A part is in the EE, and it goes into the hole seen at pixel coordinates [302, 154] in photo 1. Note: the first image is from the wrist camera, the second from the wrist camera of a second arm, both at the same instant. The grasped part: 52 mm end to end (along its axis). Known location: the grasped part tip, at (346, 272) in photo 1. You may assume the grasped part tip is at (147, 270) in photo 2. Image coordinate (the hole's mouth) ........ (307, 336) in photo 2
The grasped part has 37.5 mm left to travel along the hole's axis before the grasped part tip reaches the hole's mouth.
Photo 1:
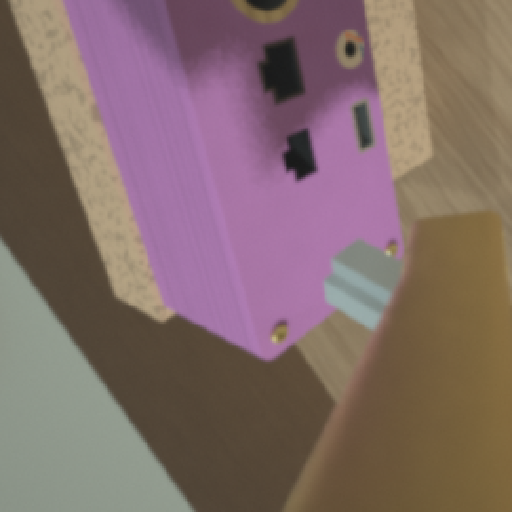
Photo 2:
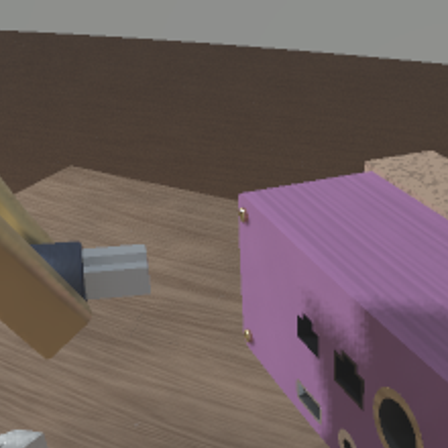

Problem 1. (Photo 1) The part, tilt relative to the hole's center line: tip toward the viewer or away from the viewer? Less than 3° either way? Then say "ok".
Toward
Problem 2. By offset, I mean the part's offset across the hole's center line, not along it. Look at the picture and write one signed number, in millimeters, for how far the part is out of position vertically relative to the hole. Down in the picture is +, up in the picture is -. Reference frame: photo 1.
+20.5 mm
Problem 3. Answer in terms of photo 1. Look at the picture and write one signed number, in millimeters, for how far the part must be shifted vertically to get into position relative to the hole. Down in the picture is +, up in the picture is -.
-20.5 mm
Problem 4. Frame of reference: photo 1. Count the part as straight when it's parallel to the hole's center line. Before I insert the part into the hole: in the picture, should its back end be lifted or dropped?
Lifted
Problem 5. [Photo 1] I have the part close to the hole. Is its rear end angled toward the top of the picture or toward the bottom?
Bottom
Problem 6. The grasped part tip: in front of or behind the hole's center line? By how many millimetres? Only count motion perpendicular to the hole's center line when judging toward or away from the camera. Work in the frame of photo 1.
14.0 mm in front
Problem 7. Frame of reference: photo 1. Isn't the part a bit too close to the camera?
Yes
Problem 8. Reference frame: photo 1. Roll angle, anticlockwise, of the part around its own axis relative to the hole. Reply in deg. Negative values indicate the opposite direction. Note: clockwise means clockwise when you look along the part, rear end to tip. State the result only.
+4
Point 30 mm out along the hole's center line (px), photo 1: (395, 174)
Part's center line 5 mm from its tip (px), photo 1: (367, 284)
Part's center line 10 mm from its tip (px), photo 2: (105, 273)
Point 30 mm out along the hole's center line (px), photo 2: (196, 365)
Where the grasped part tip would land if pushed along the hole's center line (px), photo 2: (293, 240)
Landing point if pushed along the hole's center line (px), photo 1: (223, 228)
